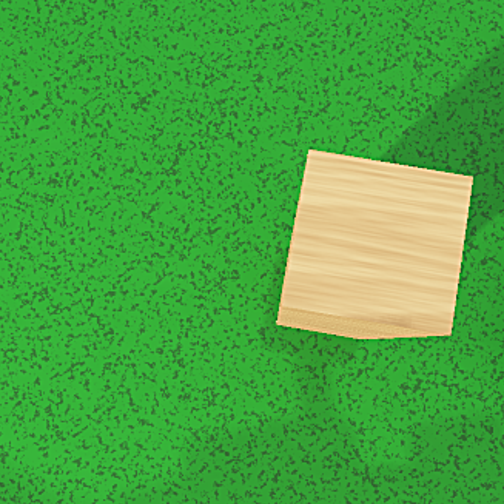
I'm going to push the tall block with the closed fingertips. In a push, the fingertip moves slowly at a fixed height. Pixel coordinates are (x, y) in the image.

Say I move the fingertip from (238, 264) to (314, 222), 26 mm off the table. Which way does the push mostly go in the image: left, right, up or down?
right

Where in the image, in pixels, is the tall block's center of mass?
(343, 274)

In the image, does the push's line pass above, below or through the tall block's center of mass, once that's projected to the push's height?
Above it

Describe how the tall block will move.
It slides, and turns clockwise by about 35° (seen from above).
